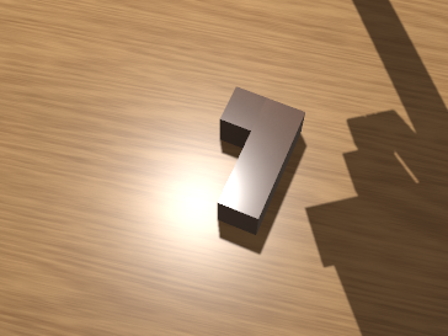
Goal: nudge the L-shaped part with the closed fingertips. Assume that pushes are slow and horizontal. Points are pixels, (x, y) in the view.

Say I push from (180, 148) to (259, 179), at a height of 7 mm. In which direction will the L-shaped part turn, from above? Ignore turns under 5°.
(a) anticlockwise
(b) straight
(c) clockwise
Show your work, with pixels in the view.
In the view, it goes mostly right.
The center of mass is at (257, 155).
The push's line passes below the center of mass.
Pushing right, below the center of mass, turns it counterclockwise.
Answer: a
